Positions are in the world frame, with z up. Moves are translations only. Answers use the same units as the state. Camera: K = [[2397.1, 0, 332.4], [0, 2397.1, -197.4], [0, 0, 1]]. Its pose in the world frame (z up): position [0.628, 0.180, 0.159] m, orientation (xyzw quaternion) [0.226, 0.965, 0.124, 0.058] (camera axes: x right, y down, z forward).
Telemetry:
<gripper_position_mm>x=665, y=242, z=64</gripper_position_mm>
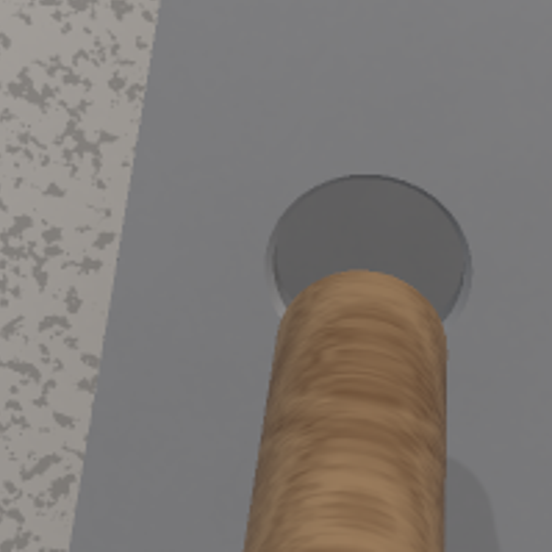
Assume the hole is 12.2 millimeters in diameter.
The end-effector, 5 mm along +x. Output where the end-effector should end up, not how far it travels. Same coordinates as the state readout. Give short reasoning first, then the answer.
Now at x=665, y=242, z=64
Move by x=5, y=0, z=0
x: 665 + 5 = 670
y: 242 + 0 = 242
z: 64 + 0 = 64
Answer: x=670, y=242, z=64
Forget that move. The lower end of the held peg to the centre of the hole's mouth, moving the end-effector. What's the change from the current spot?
x=0, y=-1, z=-9
